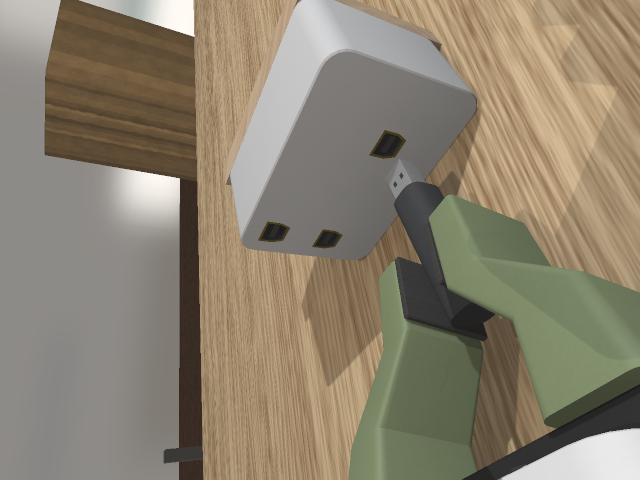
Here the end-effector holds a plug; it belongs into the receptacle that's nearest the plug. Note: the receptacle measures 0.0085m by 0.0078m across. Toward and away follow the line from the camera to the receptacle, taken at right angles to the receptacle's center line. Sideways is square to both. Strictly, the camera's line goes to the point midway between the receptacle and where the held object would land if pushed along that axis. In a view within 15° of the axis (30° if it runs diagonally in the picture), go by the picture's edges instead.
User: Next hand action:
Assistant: It's lined up and straight, so guide it straight in.

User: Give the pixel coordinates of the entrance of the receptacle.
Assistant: [388, 146]

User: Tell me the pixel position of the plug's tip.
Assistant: [401, 169]

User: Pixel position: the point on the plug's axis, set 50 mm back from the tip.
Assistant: [474, 306]

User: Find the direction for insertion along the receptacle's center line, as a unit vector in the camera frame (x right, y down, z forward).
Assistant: [-0.23, -0.75, 0.62]

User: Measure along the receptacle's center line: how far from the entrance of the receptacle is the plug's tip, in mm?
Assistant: 11.8 mm

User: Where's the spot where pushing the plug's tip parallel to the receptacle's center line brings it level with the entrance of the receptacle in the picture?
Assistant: [388, 146]
